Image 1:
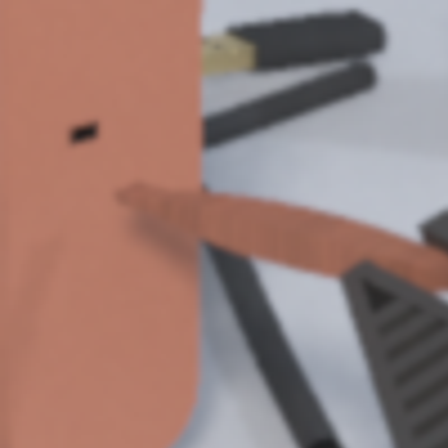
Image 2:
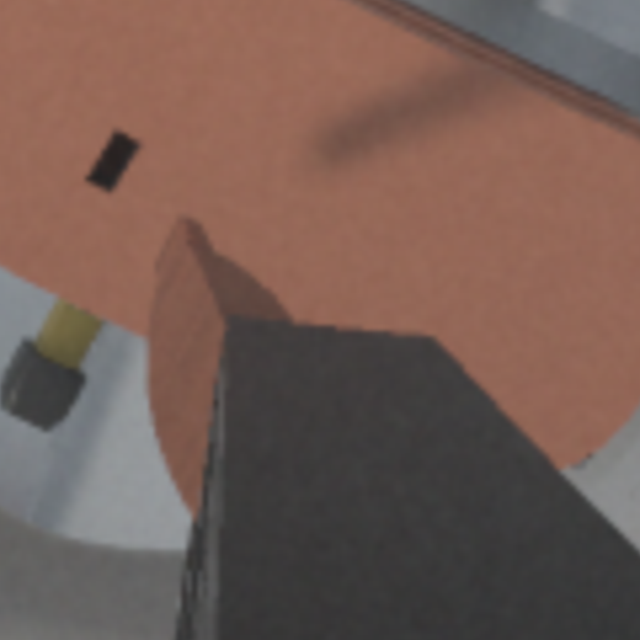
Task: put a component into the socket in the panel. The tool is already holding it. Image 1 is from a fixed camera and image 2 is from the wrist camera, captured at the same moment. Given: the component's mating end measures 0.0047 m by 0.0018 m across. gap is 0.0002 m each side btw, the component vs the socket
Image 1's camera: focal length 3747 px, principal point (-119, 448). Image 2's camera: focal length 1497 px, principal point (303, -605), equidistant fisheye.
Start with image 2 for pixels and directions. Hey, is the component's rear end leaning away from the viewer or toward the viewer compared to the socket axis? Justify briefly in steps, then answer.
Tip at (177, 243)
20 mm back along its center line: (205, 320)
If it were straight, that would be at (179, 363)
The difference has a component of 42.2 px toward the viewer
At about 13.28 px/mm, that's 42.2 / 13.28 = 3.2 mm
Its rear end leans asin(3.2 / 20) = 9° that way, so its tip points away from the viewer
Answer: toward
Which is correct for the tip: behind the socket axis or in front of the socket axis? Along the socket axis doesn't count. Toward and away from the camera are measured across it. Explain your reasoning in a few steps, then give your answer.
Image 2: tip at (177, 243), socket at (113, 162)
Image 1: tip at (125, 192), socket at (84, 133)
Let g be the gap along the axis, d the offset away from image 2's camera, and s the offset to the right in image 2
s ≈ 5.2 mm
In image 2 it looks 5.9 mm out along the axis: 0.35 g + 0.93 d - 0.05 s = 5.9
In image 1 it looks 8.1 mm out along the axis: 0.67 g - 0.45 d + 0.59 s = 8.1
Solving: g = 9.5 mm, d = 3.0 mm
Answer: behind
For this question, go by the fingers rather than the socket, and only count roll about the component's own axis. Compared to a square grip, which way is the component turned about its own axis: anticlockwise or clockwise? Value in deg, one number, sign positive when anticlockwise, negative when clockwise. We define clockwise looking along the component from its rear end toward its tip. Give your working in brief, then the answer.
Across its tip, its midline runs from (166, 239) to (187, 248)
Square in the fingers, that would run from (165, 242) to (188, 244)
So it's rolled about 20° clockwise
Answer: -20
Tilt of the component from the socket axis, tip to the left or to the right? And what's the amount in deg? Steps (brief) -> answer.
Tip at (177, 243)
20 mm back along its center line: (205, 320)
If it were straight, that would be at (179, 363)
The difference has a component of 24.0 px to the right
At about 16.0 px/mm, that's 24.0 / 16.0 = 1.5 mm
Its rear end leans asin(1.5 / 20) = 4° that way, so its tip points to the left
Answer: left, 4°
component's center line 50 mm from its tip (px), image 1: (424, 270)
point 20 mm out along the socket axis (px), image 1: (178, 167)
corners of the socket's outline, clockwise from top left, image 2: (116, 131), (139, 143), (110, 191), (87, 180)
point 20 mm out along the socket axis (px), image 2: (103, 260)
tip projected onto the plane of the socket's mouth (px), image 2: (176, 198)
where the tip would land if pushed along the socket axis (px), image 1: (82, 175)
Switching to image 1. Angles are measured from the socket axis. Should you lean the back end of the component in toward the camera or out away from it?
toward
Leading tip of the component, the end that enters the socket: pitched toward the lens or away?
Toward the lens
